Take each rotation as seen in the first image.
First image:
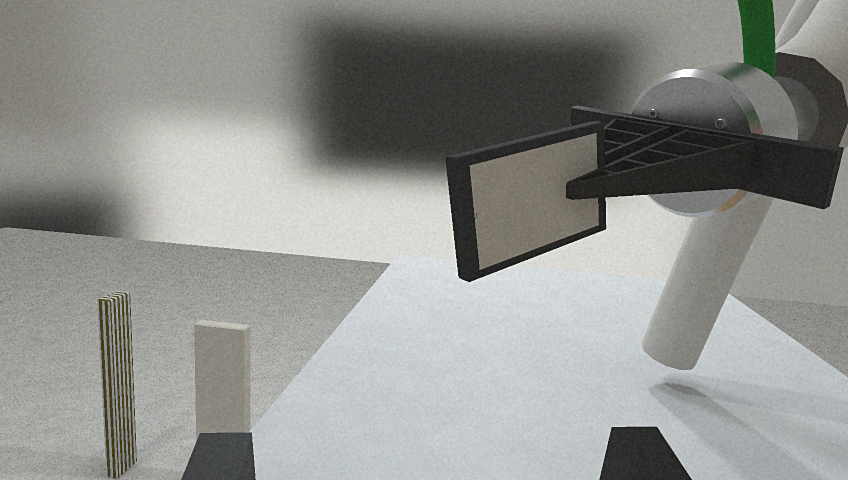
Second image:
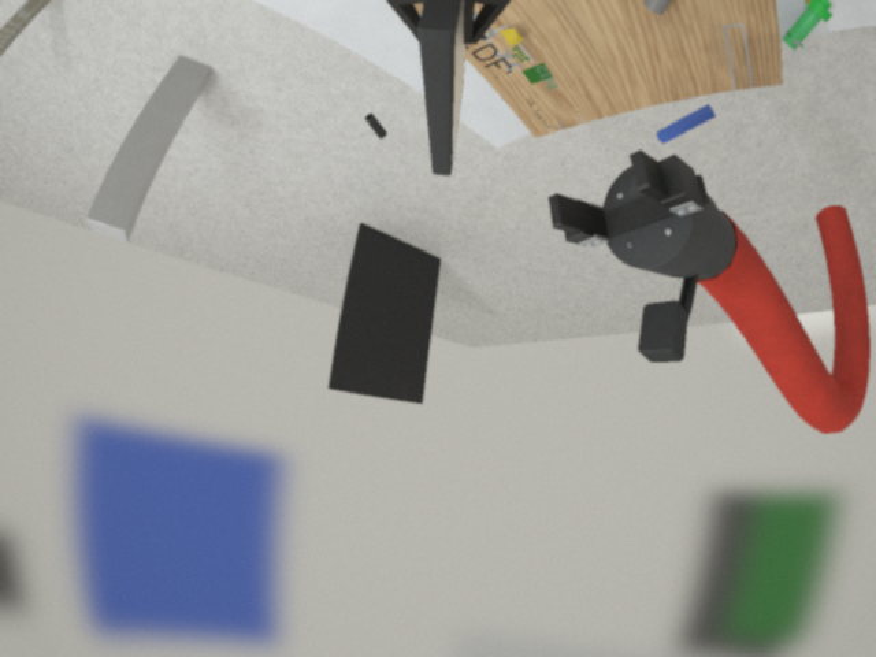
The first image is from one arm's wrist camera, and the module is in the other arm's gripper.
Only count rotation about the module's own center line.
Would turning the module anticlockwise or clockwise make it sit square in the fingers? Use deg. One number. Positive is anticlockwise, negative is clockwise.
-7

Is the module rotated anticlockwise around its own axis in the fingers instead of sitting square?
Yes

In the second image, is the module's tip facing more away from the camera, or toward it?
Away
